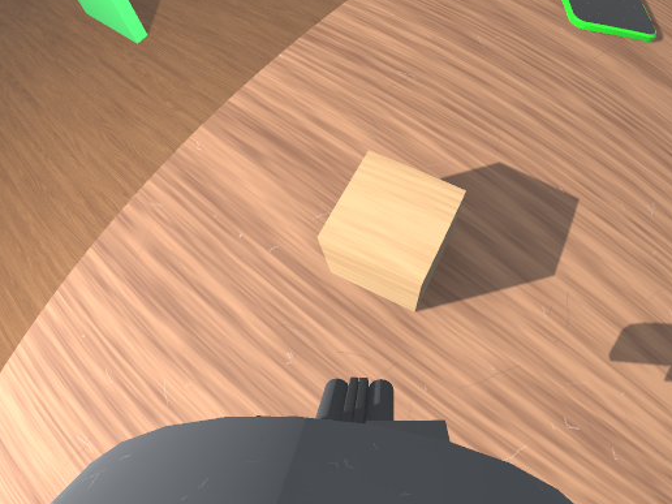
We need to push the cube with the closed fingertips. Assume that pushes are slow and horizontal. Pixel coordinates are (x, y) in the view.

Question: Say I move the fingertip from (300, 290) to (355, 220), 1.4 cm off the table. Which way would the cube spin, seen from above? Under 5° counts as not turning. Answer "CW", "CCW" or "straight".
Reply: CW
